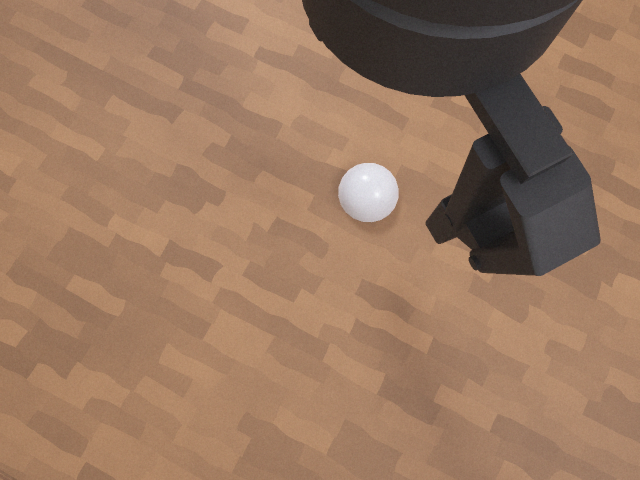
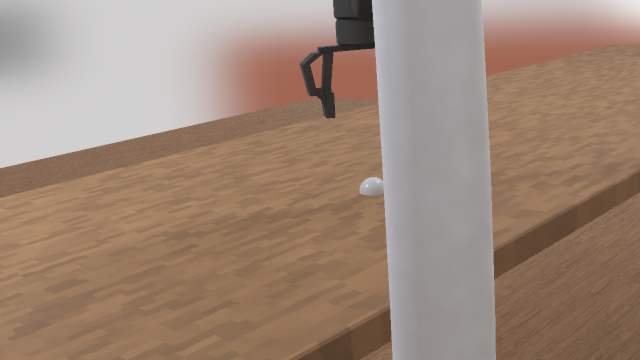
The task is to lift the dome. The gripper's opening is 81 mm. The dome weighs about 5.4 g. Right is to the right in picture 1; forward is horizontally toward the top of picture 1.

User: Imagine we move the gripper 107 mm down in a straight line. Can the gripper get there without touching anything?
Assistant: No.
